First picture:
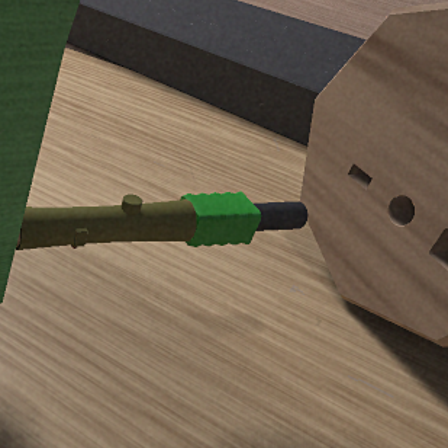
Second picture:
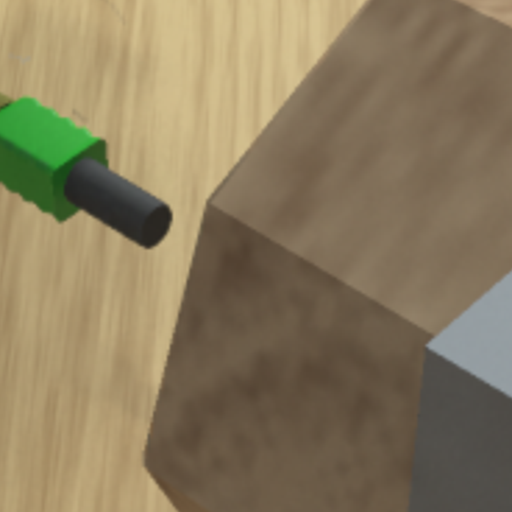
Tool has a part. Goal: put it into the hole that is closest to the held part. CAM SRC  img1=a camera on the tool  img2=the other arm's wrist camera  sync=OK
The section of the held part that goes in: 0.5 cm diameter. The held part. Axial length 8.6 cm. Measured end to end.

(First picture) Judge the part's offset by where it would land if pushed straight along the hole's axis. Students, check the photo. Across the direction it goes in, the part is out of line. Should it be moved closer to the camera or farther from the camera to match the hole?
Farther

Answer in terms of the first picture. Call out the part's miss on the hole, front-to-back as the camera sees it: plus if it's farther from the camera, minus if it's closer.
-2.7 mm

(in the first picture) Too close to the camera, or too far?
Too close.
